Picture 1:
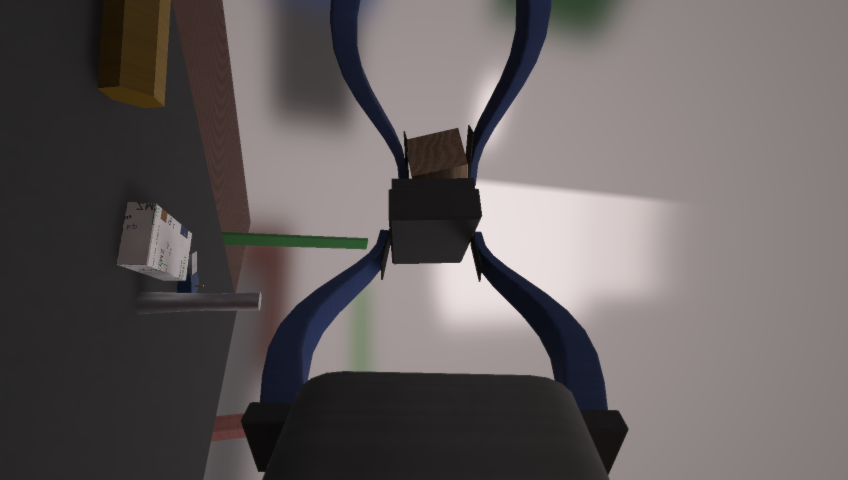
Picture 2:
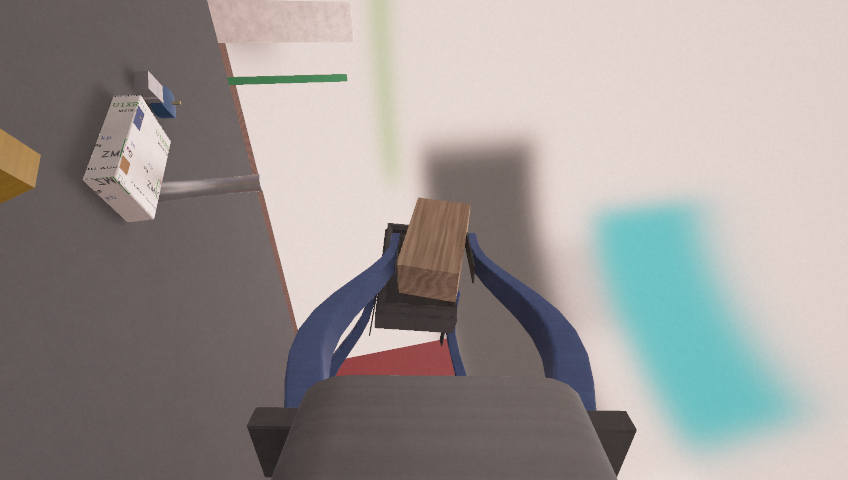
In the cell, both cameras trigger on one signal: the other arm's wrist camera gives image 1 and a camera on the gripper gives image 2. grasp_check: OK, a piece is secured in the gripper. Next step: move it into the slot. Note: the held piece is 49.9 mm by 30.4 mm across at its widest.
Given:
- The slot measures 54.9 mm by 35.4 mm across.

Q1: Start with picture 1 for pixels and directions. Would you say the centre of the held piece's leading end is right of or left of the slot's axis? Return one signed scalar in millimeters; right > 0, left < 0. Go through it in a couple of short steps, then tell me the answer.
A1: Leading end at (443, 193), slot at (428, 207)
Gap along the axis ≈ 7.3 mm
Pushed straight in, it lands at (444, 204)
Its miss has a component of 15.4 px right
Scale that way ≈ 1.7 px/mm
Offset = 15.4 / 1.7 = 9.1 mm
Answer: 9.1
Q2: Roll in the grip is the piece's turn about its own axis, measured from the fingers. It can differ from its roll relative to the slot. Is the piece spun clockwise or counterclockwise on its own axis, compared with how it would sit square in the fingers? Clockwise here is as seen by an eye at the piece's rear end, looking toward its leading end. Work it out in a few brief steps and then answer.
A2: Across its leading end, its midline runs from (418, 199) to (468, 188)
Square in the fingers, that would run from (417, 196) to (468, 190)
So it's rolled about 11° clockwise
Answer: clockwise
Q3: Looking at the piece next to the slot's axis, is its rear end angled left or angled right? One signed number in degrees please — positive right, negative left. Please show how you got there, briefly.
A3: Leading end at (443, 193)
20 mm back along its center line: (437, 165)
If it were straight, that would be at (441, 165)
The difference has a component of 4.0 px left
At about 1.62 px/mm, that's 4.0 / 1.62 = 2.5 mm
Its rear end leans asin(2.5 / 20) = 7° that way, so its leading end points right
Answer: -7
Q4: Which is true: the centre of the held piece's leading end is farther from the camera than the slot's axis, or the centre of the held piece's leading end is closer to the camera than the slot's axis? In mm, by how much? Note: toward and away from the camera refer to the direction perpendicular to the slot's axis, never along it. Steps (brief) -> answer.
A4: Picture 1: leading end at (443, 193), slot at (428, 207)
Picture 2: leading end at (435, 261), slot at (419, 262)
Let g be the gap along the axis, d the offset away from picture 1's camera, and s the offset to the right in picture 1
s ≈ 9.1 mm
In picture 1 it looks 7.9 mm out along the axis: 0.88 g - 0.48 d + 0.01 s = 7.9
In picture 2 it looks 2.4 mm out along the axis: 0.63 g + 0.78 d - 0.01 s = 2.4
Solving: g = 7.4 mm, d = -2.8 mm
Answer: closer, 2.8 mm
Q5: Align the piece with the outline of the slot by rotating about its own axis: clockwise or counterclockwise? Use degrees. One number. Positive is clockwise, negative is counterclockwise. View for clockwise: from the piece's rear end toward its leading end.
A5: -11
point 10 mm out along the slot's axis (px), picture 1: (428, 193)
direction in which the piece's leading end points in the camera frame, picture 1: [0.17, 0.91, -0.39]
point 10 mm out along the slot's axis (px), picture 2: (421, 252)
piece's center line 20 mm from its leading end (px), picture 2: (436, 237)
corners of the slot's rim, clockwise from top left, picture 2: (392, 227), (447, 232), (450, 304), (385, 300)
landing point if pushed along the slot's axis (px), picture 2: (433, 269)
